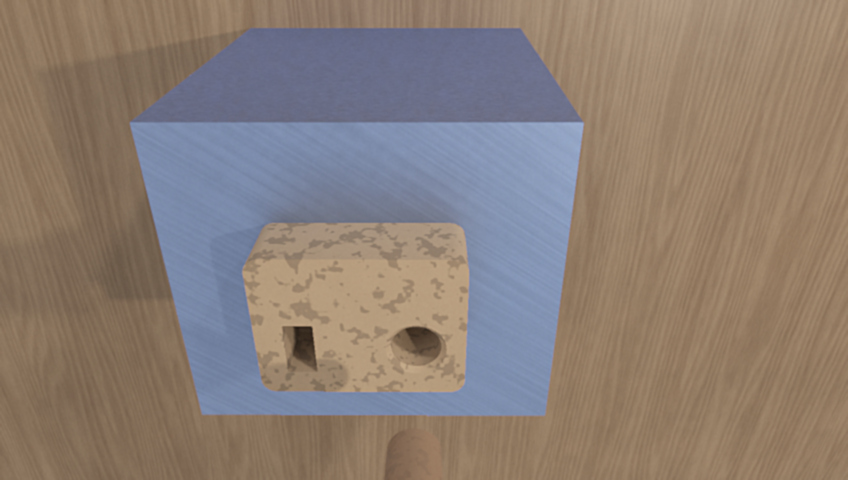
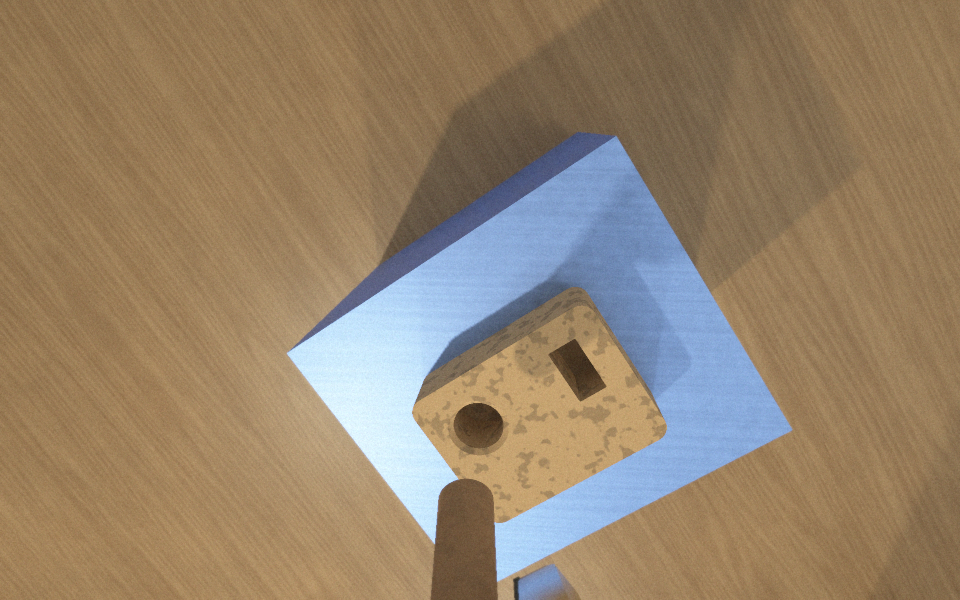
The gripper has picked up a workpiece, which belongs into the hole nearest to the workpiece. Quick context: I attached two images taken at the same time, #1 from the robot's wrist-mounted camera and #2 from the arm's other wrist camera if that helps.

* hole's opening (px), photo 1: [416, 349]
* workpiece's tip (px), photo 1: [414, 450]
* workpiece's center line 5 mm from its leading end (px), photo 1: [413, 466]
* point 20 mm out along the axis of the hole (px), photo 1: [414, 403]
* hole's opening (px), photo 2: [478, 428]
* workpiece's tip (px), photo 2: [465, 501]
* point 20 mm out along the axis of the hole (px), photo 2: [472, 466]
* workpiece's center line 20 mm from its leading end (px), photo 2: [464, 573]
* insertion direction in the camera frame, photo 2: [0.07, -0.27, 0.96]
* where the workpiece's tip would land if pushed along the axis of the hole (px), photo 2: [477, 427]
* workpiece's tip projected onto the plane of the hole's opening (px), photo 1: [416, 350]
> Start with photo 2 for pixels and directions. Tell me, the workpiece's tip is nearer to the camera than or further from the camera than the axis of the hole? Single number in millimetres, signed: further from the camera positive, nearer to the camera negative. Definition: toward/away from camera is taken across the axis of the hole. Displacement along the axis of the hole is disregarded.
0
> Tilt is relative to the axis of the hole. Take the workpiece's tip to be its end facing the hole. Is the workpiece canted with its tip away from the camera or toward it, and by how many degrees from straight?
Tip toward the camera, 7°
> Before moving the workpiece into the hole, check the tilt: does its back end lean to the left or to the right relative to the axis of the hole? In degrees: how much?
right, 5°
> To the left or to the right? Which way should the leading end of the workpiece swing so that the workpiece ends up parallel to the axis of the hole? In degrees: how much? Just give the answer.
right, 5°
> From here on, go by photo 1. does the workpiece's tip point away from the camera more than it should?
yes
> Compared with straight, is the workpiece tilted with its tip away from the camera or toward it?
It's tilted with its tip away from the camera.
